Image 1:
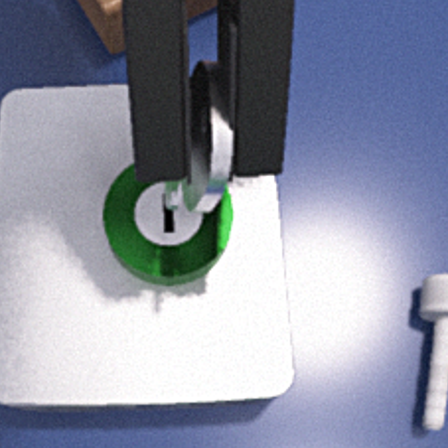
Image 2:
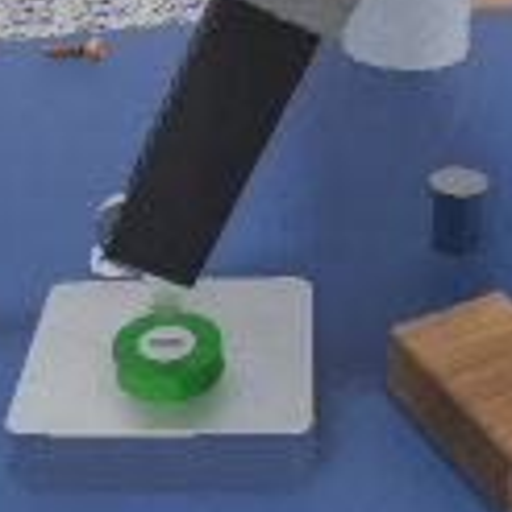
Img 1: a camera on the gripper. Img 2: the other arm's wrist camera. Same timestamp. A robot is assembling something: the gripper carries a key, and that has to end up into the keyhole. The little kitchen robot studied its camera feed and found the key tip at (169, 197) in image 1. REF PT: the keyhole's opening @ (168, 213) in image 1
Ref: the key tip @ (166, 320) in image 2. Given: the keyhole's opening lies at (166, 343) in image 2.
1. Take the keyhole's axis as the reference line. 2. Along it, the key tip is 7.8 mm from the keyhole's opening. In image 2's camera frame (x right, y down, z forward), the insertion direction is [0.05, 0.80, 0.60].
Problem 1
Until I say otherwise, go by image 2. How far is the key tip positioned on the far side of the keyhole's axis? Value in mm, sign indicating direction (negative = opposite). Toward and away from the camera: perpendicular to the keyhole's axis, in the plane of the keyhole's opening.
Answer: 0
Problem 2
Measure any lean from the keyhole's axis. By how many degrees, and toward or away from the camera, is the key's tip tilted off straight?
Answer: 11 degrees, away from the camera.
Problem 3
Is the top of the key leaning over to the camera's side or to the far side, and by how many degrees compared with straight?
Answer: To the camera's side, 11 degrees.
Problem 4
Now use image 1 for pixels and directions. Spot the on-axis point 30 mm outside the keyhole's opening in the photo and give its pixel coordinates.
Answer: (165, 159)
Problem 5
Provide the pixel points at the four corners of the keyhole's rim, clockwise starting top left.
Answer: (162, 193), (172, 193), (174, 232), (164, 233)
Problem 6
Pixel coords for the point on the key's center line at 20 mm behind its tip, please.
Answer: (189, 161)
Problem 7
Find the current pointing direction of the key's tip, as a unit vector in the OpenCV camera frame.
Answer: [-0.17, 0.48, 0.86]
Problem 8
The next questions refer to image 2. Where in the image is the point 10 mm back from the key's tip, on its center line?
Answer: (161, 293)
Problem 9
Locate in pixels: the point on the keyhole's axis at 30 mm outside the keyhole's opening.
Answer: (154, 247)
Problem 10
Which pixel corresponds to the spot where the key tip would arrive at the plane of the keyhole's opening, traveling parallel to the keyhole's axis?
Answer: (169, 343)
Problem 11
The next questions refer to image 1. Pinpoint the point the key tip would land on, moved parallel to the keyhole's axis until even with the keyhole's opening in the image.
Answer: (169, 209)
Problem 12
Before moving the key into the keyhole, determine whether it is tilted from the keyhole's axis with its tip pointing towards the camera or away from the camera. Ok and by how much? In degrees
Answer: 1° away
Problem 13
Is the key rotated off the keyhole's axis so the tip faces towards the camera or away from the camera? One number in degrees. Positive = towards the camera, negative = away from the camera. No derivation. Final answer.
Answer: -1
